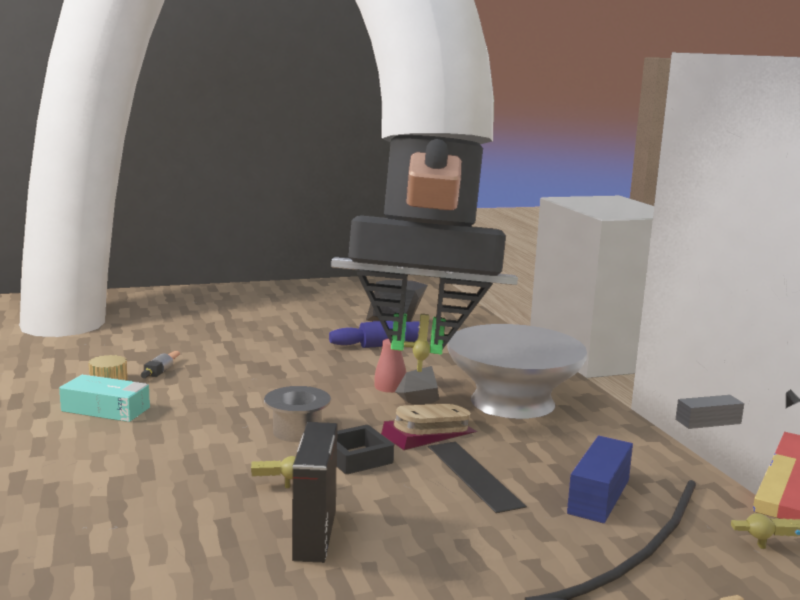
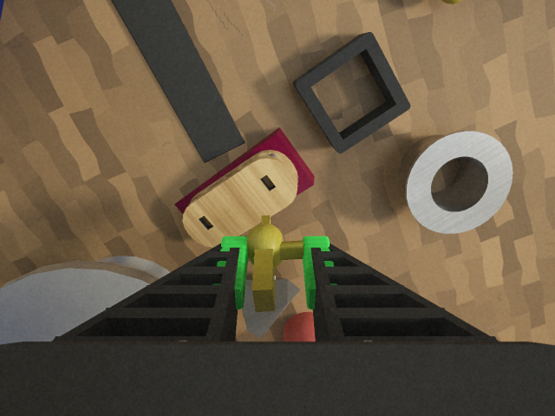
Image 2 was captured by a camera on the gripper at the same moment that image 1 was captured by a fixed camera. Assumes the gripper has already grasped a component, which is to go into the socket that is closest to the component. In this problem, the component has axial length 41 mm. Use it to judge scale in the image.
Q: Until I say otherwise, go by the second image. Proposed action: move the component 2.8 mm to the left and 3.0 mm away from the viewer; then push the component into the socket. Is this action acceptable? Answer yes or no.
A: No. That move goes the wrong way. Swing the component's tail end 5° to the left and 4° toward the viewer, pivoting on its leading end. Turn it 31° anticlockwise, as seen from its tail end. Move the component 2.8 mm to the left and 3.0 mm toward the viewer. Then push it straight in.
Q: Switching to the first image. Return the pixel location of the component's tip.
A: (419, 371)
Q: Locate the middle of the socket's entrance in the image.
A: (414, 412)
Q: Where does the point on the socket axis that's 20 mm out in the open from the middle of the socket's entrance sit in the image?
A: (419, 386)
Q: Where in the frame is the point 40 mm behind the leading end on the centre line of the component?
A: (424, 316)
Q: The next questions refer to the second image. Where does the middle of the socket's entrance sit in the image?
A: (268, 183)
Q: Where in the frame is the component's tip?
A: (266, 222)
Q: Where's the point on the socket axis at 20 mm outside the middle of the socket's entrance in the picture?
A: (263, 202)
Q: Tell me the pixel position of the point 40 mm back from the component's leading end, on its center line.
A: (263, 297)
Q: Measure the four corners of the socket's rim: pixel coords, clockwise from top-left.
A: (260, 179), (266, 175), (275, 186), (269, 190)
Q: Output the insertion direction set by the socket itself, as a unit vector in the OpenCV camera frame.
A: [0.07, -0.43, 0.90]
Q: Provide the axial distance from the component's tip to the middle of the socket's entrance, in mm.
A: 30.2 mm
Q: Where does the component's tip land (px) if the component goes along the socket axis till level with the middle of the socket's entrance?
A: (272, 190)
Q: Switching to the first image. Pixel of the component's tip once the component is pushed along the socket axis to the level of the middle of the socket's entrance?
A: (412, 410)
